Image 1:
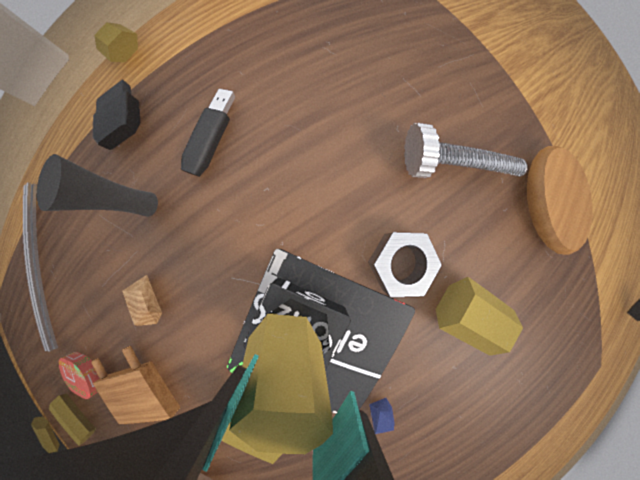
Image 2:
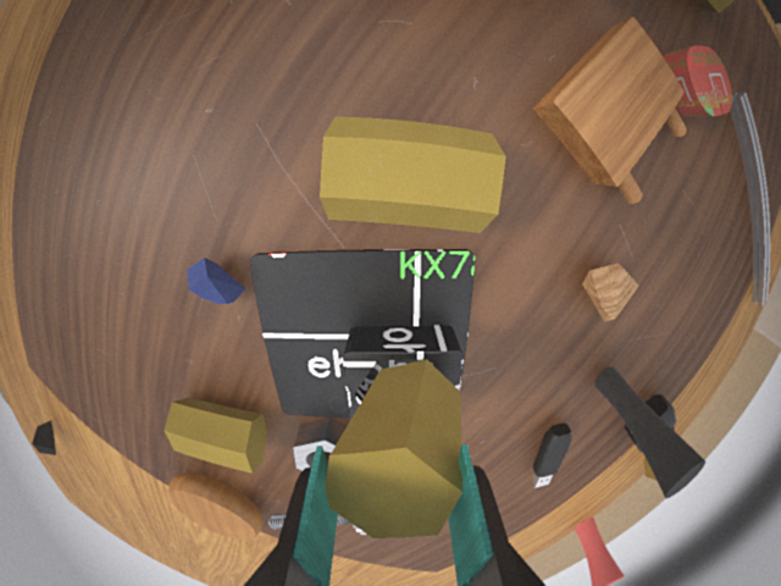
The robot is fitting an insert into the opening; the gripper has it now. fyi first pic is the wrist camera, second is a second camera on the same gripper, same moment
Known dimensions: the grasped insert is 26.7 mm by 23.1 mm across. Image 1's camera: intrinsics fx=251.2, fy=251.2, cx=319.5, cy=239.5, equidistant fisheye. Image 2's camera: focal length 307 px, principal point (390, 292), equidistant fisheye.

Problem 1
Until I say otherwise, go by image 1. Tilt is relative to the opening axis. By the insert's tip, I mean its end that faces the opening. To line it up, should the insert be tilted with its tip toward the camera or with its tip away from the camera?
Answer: Tilt it 15° with its tip away from the camera.
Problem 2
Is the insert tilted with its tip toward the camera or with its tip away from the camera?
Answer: It's tilted 15° with its tip toward the camera.
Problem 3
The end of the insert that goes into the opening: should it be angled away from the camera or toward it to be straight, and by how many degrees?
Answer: Away from the camera, 15°
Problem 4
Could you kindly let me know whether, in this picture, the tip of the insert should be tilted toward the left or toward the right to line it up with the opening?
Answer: The tip should be tilted toward the right.
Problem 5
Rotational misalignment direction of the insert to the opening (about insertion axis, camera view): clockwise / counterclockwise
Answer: counterclockwise
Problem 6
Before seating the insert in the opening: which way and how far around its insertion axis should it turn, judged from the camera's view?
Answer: clockwise 18°
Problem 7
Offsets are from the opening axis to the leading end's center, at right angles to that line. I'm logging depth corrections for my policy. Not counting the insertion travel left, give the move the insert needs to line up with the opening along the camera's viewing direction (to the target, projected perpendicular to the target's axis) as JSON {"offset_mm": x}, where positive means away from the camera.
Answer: {"offset_mm": -1.3}
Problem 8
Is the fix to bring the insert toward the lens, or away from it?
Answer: Toward the lens, 1.3 mm.
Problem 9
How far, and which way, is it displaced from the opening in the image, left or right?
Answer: 3.2 mm left
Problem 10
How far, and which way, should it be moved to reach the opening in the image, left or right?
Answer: 3.2 mm right
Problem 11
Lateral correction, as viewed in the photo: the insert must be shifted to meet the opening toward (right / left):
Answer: Right
